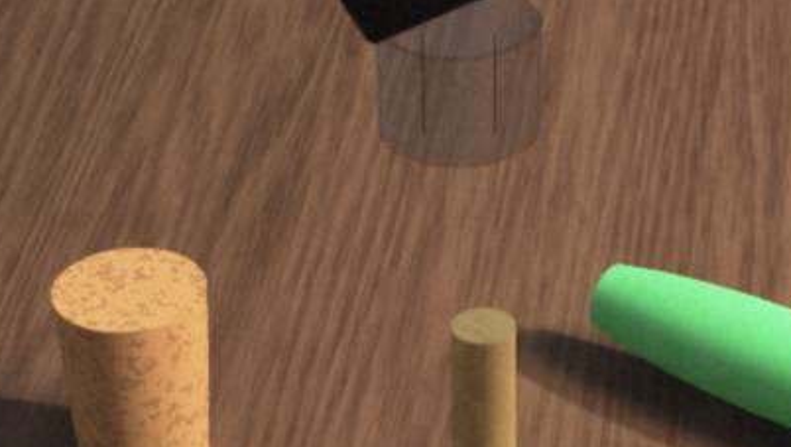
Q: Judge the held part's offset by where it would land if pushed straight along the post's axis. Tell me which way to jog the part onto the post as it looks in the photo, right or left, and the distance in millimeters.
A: Right, 2.1 millimeters
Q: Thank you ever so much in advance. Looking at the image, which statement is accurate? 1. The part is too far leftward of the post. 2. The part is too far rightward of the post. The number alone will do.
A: 1
